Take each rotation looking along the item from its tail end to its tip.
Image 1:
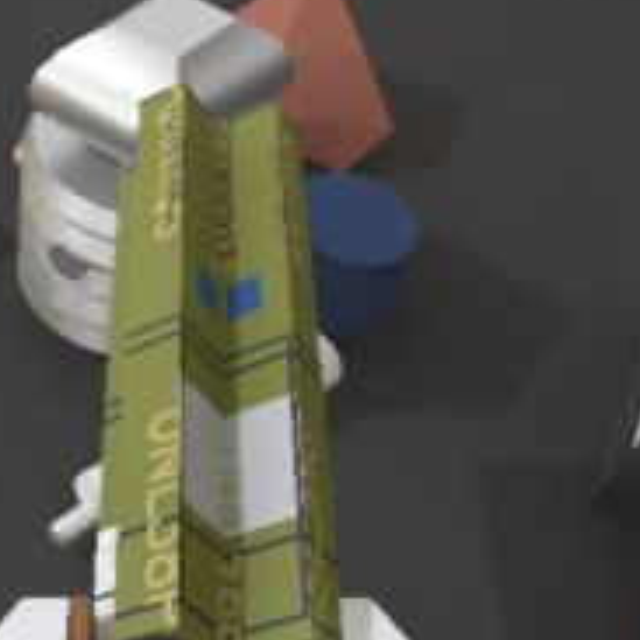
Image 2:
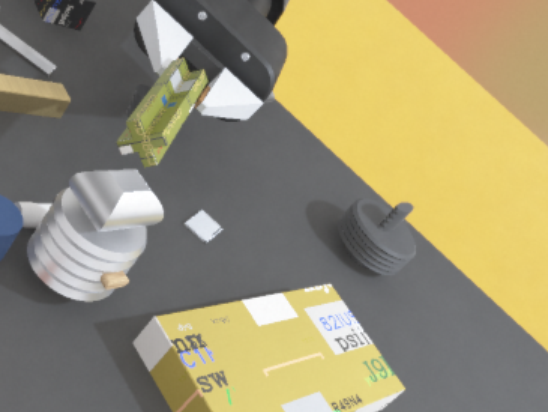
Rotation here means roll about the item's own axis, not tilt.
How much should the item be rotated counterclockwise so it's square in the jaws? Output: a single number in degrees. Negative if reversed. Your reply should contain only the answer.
-31
